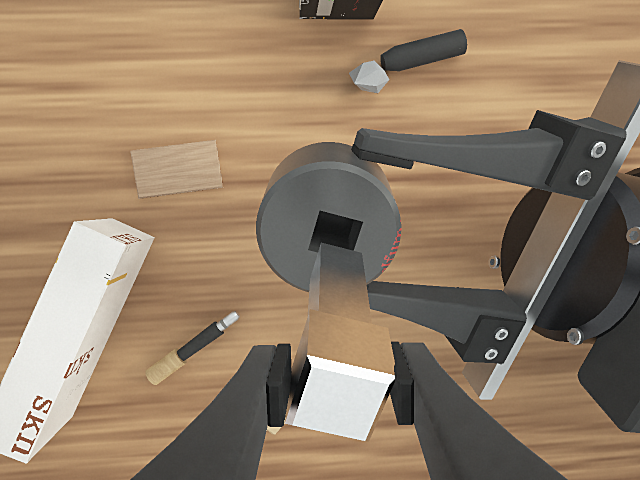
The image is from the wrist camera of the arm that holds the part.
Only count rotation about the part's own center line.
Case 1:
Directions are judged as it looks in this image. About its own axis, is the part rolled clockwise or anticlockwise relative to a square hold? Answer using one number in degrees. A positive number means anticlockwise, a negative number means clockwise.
-17

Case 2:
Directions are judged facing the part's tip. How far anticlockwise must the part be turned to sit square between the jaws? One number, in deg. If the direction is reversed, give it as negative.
-17
